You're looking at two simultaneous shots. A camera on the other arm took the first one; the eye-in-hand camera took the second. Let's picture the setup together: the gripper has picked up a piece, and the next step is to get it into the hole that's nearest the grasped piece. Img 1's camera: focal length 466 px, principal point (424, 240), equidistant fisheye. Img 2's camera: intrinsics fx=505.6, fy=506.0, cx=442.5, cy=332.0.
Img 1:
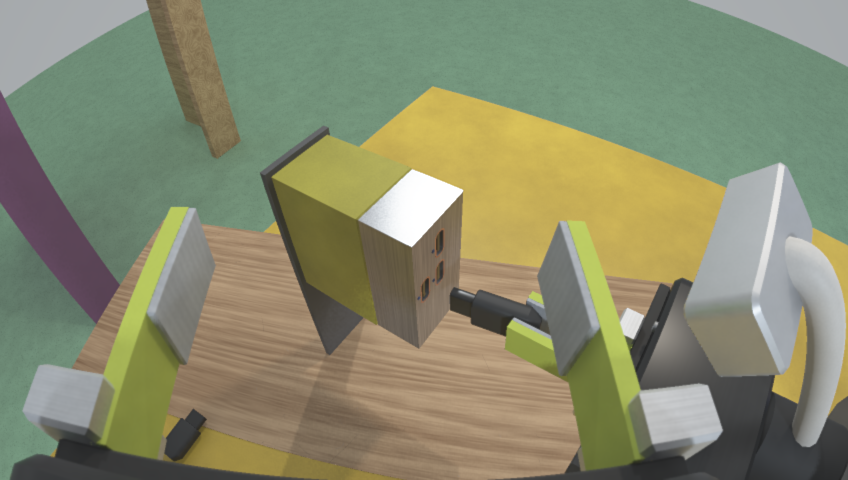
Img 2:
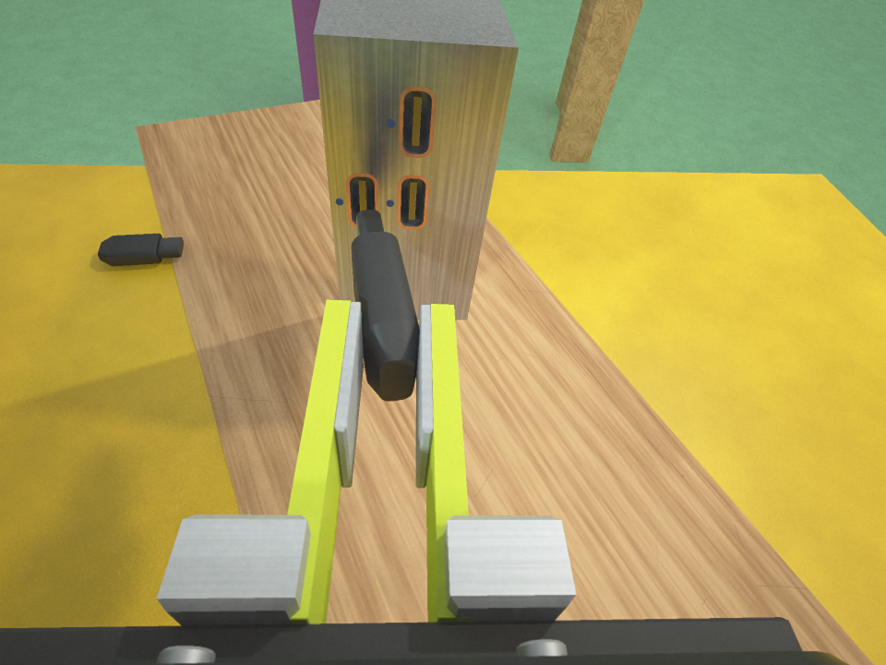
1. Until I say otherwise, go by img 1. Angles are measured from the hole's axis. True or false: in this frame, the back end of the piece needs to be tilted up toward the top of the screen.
False

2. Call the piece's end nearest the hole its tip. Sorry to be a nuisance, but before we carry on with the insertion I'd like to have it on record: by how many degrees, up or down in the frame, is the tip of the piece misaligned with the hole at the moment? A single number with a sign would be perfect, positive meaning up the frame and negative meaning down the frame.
-8°

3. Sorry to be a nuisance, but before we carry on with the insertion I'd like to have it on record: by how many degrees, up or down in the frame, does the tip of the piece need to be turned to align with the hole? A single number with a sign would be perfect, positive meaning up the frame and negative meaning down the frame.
+8°

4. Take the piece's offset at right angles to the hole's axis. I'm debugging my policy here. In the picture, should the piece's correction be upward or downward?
Downward

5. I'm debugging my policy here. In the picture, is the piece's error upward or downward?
Upward

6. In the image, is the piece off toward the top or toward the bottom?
Top

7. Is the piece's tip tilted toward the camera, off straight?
Yes.
